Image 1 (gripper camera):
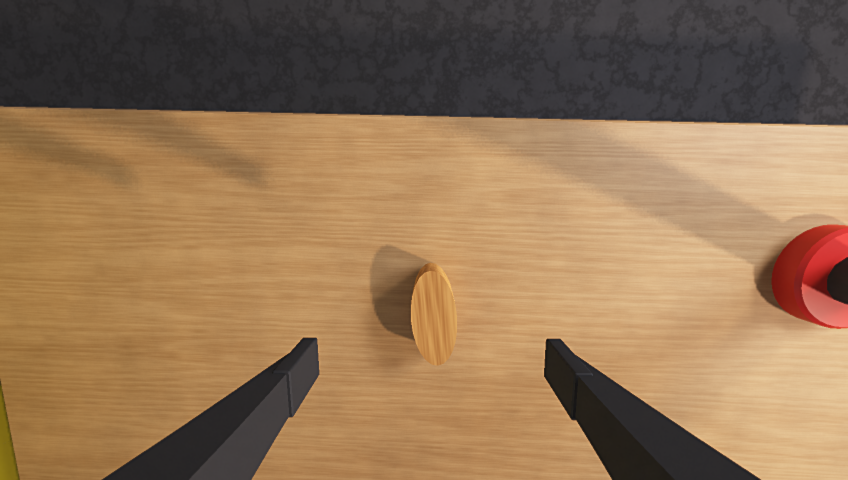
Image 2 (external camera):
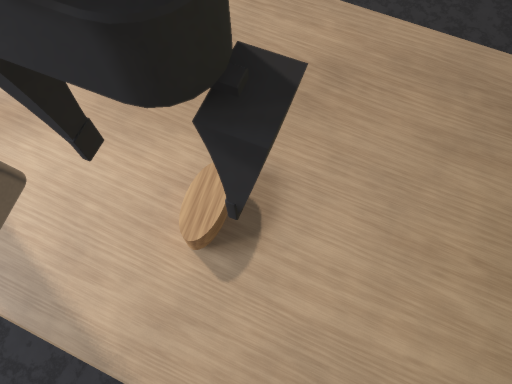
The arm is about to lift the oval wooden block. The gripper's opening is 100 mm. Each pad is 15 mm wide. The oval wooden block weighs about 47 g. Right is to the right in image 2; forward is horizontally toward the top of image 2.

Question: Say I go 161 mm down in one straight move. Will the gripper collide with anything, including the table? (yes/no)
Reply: yes
